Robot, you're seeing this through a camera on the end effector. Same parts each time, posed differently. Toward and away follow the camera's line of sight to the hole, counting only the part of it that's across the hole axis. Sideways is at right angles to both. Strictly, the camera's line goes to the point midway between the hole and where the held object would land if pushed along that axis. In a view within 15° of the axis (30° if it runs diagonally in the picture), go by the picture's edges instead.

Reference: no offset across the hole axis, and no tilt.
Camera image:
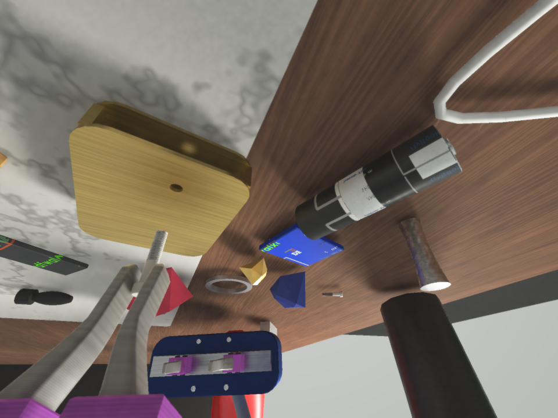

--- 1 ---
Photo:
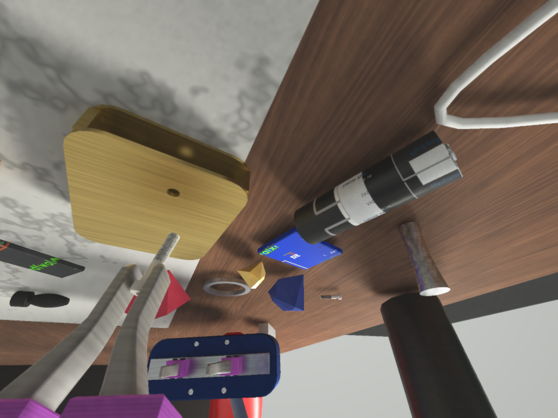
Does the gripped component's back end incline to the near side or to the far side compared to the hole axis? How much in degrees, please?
0°
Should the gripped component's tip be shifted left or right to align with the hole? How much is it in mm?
5 mm left
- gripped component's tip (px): (174, 235)
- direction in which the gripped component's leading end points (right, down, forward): [0.18, -0.72, 0.67]

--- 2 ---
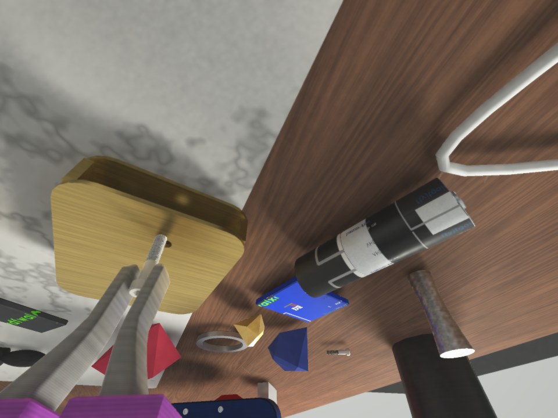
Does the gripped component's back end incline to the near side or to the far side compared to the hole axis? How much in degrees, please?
4° to the near side
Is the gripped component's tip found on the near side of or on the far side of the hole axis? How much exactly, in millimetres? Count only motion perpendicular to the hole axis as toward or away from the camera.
3 mm to the near side
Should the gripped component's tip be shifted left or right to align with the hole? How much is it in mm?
2 mm right
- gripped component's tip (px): (161, 237)
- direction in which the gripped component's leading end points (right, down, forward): [-0.09, -0.66, 0.75]

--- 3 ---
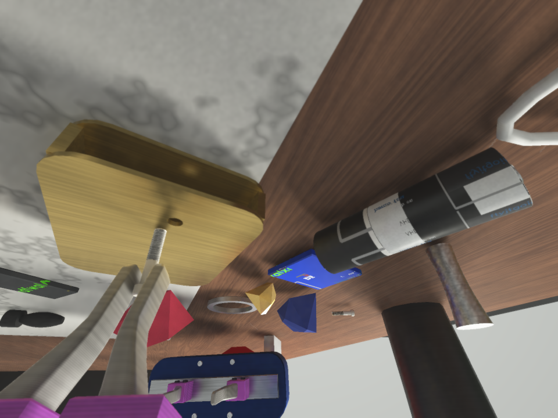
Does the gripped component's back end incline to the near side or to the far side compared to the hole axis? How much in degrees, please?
6° to the far side
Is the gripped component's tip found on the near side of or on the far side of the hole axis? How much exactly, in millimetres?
7 mm to the far side
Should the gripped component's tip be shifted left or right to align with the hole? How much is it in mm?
4 mm right
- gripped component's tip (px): (160, 230)
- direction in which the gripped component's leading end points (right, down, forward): [-0.02, -0.86, 0.50]

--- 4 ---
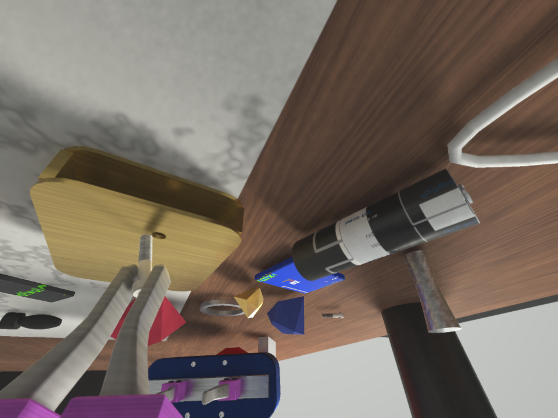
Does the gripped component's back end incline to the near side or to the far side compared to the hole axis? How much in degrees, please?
15° to the near side
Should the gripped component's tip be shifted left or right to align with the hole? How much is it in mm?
4 mm right
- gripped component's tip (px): (146, 237)
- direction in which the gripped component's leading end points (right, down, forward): [-0.34, -0.68, 0.65]

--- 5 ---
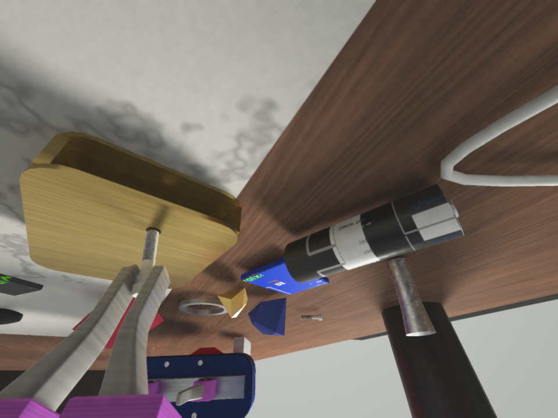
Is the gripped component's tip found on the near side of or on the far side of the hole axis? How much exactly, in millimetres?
0 mm
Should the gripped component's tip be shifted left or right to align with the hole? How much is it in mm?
0 mm
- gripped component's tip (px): (152, 232)
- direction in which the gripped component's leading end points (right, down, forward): [-0.18, -0.80, 0.57]

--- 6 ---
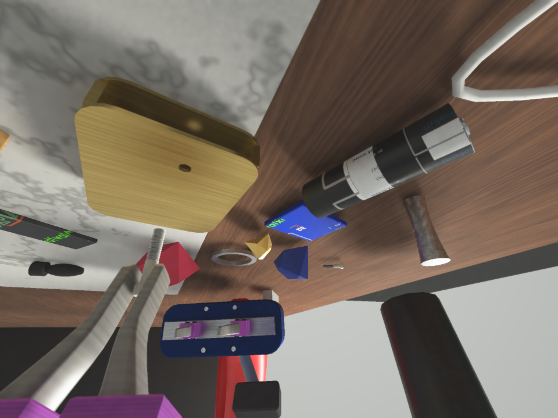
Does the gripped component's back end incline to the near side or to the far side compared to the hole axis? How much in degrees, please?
0°
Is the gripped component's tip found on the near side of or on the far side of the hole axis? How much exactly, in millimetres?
2 mm to the far side
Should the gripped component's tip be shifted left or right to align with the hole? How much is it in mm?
3 mm right
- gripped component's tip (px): (159, 230)
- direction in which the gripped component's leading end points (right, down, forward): [-0.03, -0.87, 0.50]

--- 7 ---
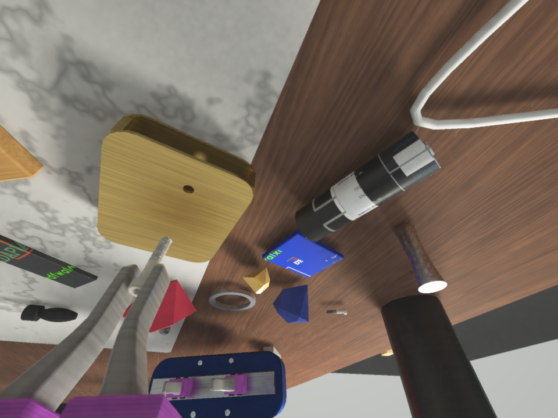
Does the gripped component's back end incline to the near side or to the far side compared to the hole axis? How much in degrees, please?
9° to the near side
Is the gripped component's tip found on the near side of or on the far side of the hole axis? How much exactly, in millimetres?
1 mm to the near side
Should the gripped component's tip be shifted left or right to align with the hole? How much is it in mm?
1 mm right
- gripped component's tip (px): (166, 240)
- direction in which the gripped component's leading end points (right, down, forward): [-0.02, -0.59, 0.81]
